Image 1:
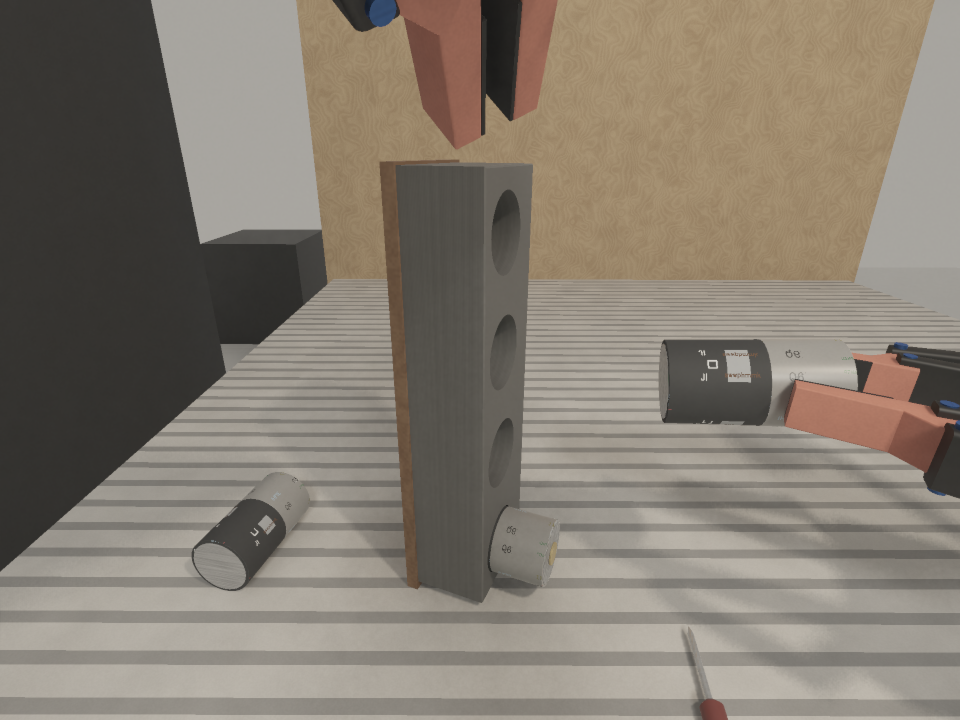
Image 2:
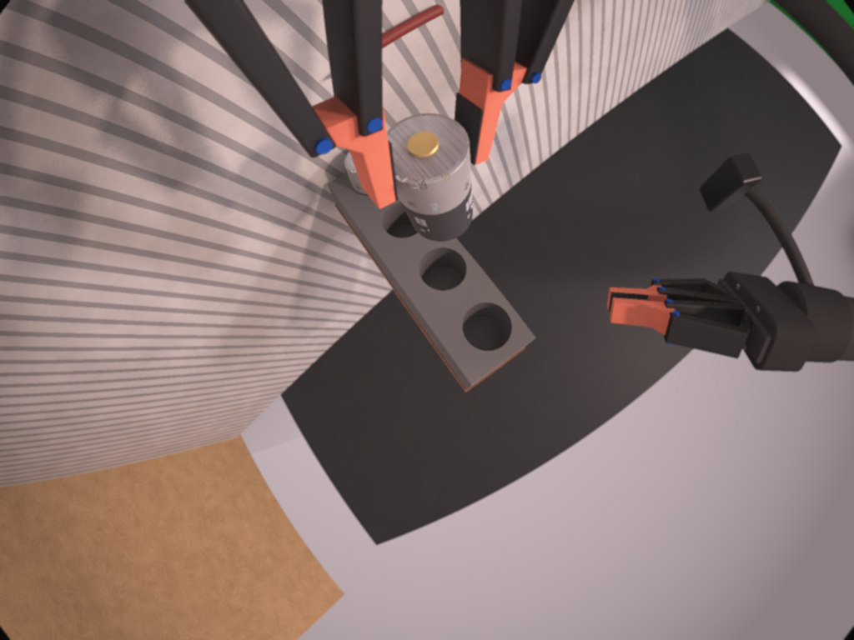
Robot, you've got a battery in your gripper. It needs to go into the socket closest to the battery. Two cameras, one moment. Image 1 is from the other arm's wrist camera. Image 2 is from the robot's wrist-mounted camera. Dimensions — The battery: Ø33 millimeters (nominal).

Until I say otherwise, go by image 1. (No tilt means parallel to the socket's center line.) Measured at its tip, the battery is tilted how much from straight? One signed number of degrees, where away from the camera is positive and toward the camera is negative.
-8°
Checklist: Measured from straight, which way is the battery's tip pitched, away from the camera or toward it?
The tip is pitched 8° toward the camera.
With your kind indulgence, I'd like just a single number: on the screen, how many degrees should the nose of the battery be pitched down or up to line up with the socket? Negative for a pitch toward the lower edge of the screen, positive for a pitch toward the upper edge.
+9°
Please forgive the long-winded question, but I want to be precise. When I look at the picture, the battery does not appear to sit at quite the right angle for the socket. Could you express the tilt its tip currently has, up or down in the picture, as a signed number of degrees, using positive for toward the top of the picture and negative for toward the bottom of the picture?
-9°
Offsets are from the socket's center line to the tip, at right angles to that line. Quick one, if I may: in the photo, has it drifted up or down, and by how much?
Down, 1.5 mm
